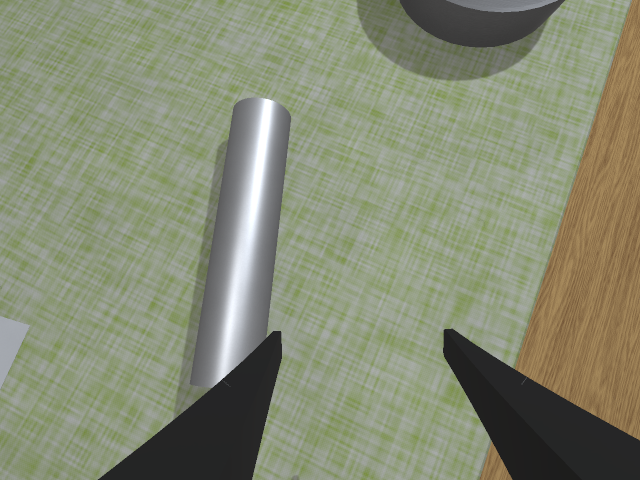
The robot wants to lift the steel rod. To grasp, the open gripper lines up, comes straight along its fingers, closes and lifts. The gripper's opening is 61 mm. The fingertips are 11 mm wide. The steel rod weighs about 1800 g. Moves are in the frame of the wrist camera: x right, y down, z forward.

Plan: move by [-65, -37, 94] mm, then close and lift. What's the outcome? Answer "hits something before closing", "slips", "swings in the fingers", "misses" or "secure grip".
slips

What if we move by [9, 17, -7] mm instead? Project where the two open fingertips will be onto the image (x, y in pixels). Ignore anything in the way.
[305, 393] and [475, 392]

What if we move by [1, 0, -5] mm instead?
[282, 346] and [449, 344]
